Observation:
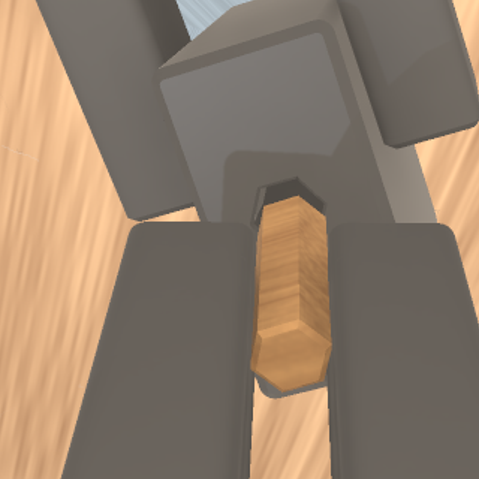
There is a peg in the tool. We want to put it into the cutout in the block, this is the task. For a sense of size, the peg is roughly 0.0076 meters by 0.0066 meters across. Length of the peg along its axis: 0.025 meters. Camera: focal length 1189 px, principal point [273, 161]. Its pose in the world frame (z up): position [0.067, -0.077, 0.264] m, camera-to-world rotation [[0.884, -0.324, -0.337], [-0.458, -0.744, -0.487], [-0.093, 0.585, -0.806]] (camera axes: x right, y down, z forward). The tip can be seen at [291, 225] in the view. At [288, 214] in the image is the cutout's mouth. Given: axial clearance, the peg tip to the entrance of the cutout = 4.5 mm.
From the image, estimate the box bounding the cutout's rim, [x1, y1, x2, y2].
[253, 180, 322, 247]
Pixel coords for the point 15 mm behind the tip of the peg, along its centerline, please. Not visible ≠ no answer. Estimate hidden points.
[291, 297]
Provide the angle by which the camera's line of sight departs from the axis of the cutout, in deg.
19
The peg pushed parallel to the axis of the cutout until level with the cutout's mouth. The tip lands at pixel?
[296, 212]
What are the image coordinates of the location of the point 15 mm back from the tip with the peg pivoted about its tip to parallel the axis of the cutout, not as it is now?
[272, 276]
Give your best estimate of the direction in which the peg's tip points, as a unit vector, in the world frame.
[-0.16, -0.15, -0.97]
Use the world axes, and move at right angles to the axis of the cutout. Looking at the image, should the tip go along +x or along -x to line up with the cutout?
-x
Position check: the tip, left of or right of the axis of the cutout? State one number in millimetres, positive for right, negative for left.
0.7
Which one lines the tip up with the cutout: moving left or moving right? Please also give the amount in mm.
0.7 mm left
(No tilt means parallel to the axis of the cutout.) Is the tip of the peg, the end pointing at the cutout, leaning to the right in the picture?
No
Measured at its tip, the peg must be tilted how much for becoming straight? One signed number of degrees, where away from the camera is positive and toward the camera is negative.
+5°
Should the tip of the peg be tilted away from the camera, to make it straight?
Yes
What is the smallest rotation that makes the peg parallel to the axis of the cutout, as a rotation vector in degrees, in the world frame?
[-10, -2, 2]
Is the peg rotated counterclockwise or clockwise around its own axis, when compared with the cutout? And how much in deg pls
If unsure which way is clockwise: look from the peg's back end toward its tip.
0 degrees
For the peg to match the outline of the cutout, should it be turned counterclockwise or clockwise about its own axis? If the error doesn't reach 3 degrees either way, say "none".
none
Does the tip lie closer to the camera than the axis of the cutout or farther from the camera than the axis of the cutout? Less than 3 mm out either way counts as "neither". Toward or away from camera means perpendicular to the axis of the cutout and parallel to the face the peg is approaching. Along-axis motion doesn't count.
neither
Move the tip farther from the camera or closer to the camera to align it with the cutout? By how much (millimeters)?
0.6 mm farther
